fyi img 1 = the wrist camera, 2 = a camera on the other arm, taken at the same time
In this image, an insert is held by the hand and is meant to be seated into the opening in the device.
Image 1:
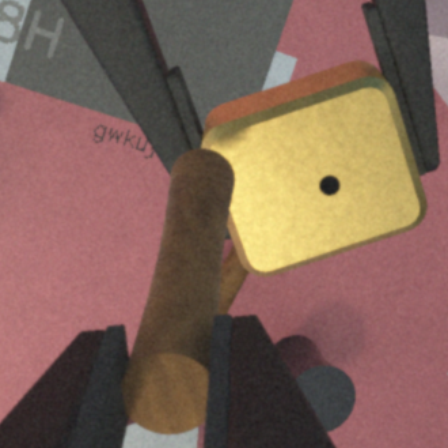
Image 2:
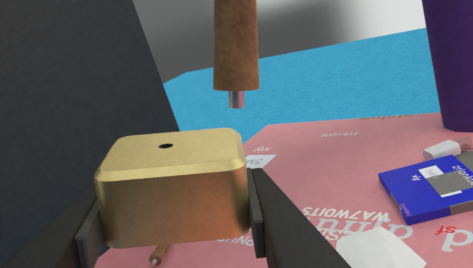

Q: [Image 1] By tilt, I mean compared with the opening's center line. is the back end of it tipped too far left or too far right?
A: left
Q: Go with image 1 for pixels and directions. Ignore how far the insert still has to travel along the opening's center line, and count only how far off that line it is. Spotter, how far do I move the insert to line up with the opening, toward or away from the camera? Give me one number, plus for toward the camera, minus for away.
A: -9.2 mm
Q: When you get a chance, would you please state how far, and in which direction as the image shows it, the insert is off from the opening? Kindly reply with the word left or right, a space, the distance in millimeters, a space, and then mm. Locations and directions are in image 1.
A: left 23.4 mm
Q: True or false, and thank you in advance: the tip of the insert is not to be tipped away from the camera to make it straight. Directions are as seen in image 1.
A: False
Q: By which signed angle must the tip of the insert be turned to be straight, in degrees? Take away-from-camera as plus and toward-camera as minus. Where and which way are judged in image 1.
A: +6°
